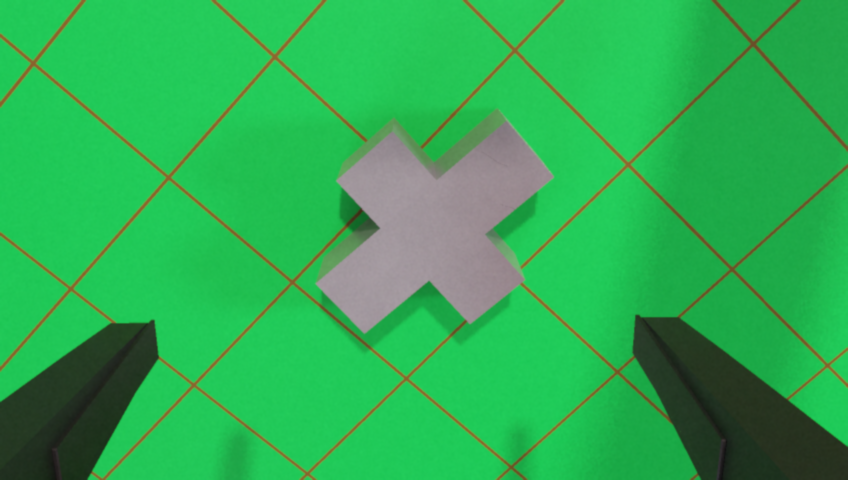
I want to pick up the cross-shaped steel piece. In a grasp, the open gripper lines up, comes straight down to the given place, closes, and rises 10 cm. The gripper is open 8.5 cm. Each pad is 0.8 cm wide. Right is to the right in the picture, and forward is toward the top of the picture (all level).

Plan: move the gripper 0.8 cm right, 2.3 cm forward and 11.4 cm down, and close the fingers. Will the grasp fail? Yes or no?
Yes

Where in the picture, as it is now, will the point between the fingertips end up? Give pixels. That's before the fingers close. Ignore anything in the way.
(425, 110)

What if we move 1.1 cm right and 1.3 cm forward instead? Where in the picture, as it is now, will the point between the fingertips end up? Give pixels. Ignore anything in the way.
(457, 266)

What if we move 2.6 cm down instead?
(398, 285)

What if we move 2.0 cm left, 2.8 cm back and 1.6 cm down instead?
(300, 427)

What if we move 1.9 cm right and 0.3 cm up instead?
(505, 343)

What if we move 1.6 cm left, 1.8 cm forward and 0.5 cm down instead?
(307, 232)

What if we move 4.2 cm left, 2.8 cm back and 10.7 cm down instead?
(267, 278)

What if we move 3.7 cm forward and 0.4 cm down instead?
(394, 128)
